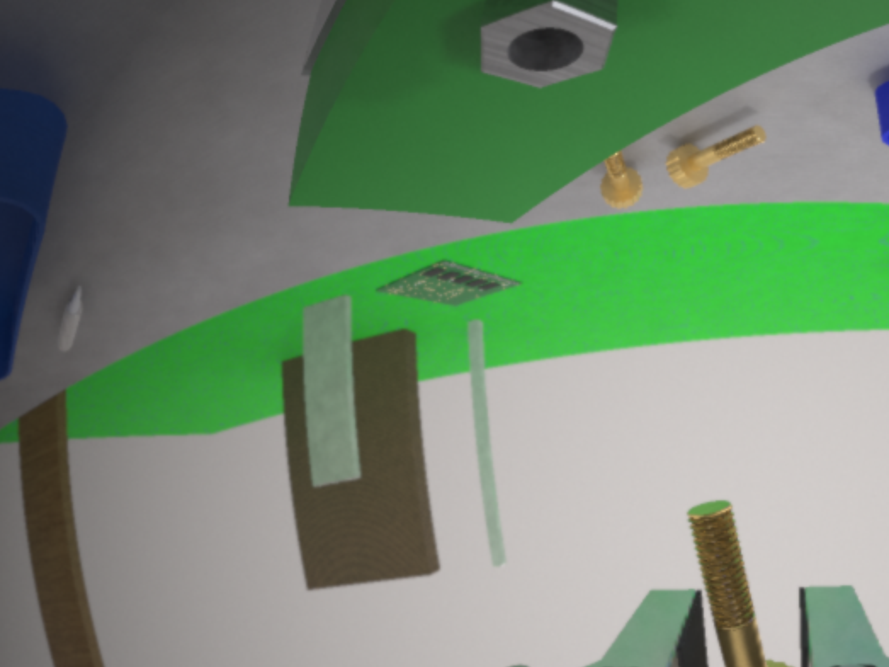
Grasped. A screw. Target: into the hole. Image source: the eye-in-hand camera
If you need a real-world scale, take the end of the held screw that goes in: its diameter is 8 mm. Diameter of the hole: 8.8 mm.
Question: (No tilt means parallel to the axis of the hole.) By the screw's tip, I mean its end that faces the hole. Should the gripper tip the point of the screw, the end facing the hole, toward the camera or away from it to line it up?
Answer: Away from it
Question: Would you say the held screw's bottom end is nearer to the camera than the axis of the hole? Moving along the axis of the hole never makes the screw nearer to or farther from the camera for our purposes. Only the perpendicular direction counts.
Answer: no
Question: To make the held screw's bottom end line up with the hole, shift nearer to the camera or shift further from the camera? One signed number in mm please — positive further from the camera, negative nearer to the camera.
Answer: -41
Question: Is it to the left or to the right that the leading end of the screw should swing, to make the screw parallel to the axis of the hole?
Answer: right
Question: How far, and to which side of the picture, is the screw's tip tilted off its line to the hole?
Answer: 7° to the left
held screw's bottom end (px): (708, 507)
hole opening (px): (545, 50)
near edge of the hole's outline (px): (541, 28)
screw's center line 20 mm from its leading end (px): (733, 613)
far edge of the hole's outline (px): (549, 70)
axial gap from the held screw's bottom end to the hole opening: 58 mm
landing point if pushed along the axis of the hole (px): (682, 179)
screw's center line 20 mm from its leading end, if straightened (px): (722, 621)
